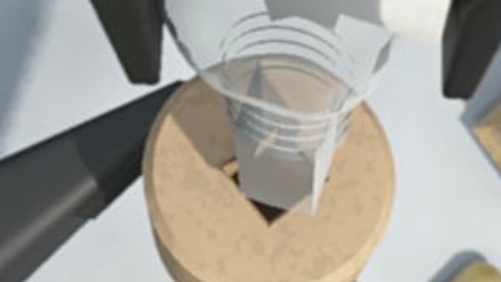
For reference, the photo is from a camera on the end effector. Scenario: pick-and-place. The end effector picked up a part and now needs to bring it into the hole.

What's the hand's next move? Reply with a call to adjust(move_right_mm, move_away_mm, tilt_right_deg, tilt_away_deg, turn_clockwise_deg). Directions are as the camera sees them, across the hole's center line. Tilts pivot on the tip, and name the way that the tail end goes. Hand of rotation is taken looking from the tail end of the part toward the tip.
adjust(-2.5, 2.2, 5, -6, 32)
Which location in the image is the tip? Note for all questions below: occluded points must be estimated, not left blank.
[287, 175]
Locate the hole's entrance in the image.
[273, 171]
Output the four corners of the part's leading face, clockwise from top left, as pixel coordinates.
[264, 133], [331, 154], [310, 217], [243, 196]
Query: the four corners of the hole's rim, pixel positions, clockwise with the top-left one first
[220, 164], [278, 120], [325, 177], [268, 222]
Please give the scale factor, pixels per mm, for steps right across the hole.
5.8
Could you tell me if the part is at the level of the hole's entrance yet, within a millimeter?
No
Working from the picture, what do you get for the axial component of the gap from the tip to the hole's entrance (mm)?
6 mm
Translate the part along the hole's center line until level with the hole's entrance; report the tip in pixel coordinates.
[285, 186]
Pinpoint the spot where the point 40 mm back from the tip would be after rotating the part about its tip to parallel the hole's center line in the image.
[308, 78]
